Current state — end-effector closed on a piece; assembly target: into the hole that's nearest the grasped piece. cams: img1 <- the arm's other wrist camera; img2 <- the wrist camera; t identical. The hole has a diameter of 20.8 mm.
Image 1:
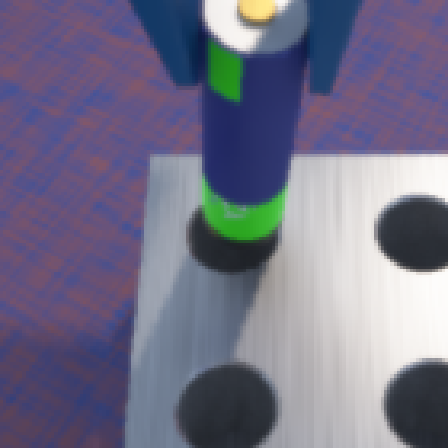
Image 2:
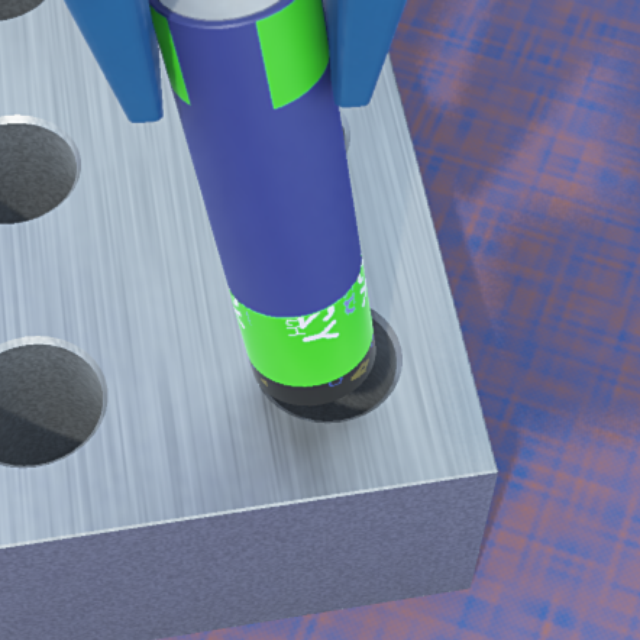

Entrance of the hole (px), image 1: (233, 233)
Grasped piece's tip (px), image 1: (242, 214)
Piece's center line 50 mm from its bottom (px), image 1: (252, 72)
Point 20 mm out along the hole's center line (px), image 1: (225, 179)
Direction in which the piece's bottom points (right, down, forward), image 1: [-0.13, 0.34, 0.93]
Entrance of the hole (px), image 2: (327, 358)
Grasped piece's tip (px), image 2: (313, 356)
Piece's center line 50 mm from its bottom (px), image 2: (253, 82)
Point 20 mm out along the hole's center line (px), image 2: (327, 276)
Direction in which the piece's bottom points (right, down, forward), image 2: [0.10, 0.51, 0.85]
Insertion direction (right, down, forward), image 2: [-0.02, 0.44, 0.90]
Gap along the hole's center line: 4 mm
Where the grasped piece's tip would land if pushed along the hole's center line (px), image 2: (313, 372)
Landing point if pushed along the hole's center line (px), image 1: (244, 225)

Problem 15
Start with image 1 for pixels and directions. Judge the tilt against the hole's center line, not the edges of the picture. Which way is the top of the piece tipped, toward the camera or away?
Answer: toward

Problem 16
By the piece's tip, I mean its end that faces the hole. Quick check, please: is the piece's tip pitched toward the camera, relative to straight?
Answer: No

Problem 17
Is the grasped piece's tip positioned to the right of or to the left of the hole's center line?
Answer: Right

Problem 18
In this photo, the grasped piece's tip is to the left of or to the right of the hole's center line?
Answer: Right

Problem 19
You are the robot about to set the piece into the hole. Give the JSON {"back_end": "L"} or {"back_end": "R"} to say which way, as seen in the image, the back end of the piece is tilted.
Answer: {"back_end": "R"}

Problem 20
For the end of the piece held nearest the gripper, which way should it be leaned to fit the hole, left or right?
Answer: left

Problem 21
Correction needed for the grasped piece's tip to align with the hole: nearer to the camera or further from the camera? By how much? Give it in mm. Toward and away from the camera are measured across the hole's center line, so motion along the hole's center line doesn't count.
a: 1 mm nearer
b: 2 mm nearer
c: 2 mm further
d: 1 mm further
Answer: b

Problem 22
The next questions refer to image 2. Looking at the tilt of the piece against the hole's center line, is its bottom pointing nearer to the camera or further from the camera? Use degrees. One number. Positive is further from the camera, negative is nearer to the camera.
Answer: -5

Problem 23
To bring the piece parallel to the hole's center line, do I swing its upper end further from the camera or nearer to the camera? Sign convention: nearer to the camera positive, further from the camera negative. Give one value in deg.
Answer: +5
